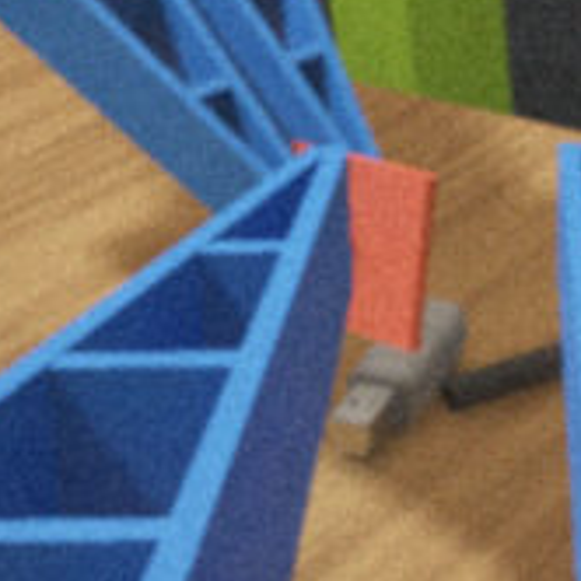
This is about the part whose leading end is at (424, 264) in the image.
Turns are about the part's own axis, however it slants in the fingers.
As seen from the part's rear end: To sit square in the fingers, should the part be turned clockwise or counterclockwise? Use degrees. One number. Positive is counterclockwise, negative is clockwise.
-20
